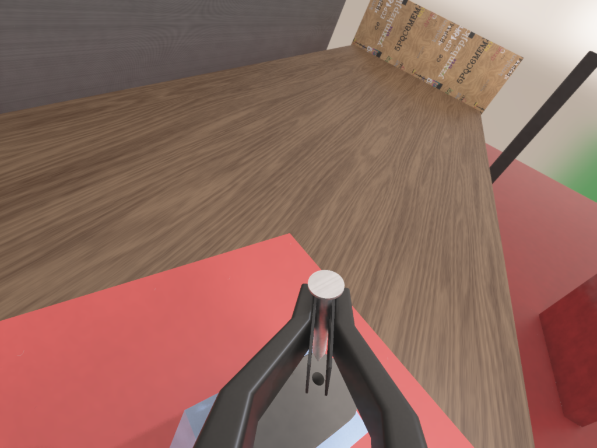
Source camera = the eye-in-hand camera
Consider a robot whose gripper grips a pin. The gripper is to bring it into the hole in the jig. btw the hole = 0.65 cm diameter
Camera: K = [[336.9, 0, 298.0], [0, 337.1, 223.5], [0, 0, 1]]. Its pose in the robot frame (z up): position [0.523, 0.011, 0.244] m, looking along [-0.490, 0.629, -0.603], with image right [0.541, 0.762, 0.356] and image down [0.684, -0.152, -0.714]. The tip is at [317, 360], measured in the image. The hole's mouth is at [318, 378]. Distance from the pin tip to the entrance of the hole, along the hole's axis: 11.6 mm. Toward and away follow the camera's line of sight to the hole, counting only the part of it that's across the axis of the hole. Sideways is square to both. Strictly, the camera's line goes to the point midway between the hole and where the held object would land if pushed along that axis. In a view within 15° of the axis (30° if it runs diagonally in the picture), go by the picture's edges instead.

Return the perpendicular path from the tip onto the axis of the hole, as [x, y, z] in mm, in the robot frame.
[4.9, 2.5, 0.0]
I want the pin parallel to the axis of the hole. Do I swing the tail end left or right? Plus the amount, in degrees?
right, 15 degrees
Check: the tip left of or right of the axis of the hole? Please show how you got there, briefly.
Tip at [317, 360], hole at [318, 378]
Gap along the axis ≈ 11.6 mm
Pushed straight in, it lands at [308, 371]
Its miss has a component of 11.8 px left
Scale that way ≈ 2.18 px/mm
Offset = 11.8 / 2.18 = 5.4 mm
So: left
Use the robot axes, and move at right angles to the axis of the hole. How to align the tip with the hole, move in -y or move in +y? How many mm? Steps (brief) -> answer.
Move right ≈ 5.4 mm, along [0.97, 0.26, 0.00]
Move away from the camera ≈ 1.1 mm, along [-0.26, 0.97, 0.00]
y: 5.4 × 0.26 + 1.1 × 0.97 = 2.5 mm
So: +y, 2.5 mm
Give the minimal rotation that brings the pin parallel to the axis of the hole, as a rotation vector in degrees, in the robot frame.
[-16, 12, 0]
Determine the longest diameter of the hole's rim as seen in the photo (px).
14 px
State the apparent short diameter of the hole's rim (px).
11 px
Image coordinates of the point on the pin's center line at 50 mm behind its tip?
[325, 292]
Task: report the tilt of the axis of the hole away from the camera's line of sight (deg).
34 degrees
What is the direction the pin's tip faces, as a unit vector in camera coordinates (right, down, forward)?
[-0.02, 0.77, 0.64]
